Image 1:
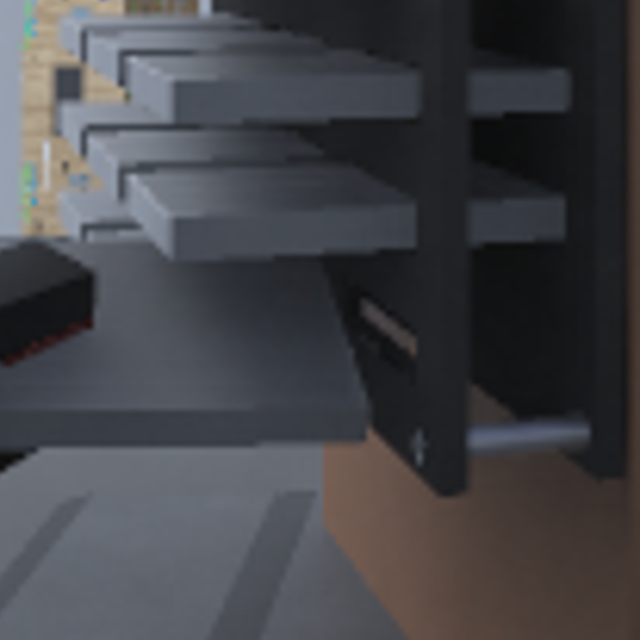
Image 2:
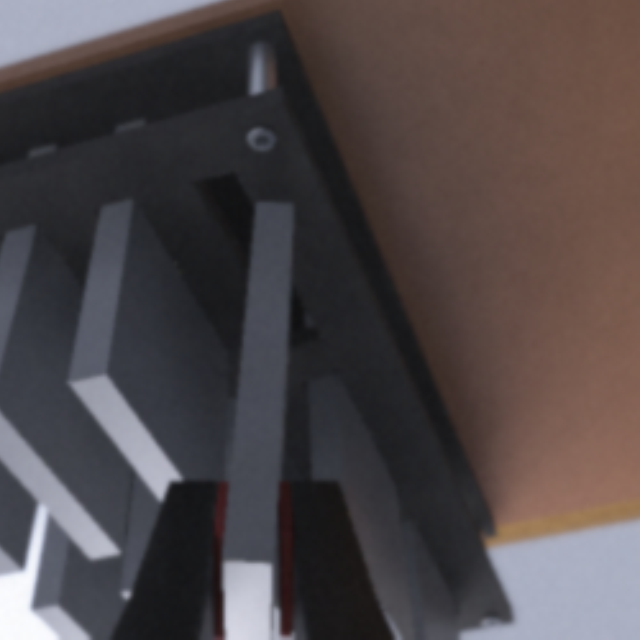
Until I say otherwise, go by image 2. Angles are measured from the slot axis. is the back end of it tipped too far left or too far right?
left
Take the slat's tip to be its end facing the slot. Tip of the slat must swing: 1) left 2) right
1
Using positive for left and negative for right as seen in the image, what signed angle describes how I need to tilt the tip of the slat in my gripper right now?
3.8°
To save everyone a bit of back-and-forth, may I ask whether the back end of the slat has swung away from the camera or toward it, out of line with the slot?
Away
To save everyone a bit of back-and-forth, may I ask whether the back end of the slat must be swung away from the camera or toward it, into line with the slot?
Toward
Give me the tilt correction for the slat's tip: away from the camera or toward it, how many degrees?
Away from the camera, 2.1°
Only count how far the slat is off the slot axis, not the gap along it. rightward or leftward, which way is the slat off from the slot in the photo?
rightward
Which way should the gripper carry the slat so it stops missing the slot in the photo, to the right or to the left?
It should carry it to the left.
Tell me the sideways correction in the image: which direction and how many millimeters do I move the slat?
Left, 2 mm
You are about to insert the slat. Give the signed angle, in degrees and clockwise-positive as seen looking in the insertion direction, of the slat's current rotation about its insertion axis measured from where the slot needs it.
+20.3°
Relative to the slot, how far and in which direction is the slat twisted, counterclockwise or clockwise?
It's twisted 20.3° clockwise.
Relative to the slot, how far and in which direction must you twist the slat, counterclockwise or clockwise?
Twist it 20.3° counterclockwise.
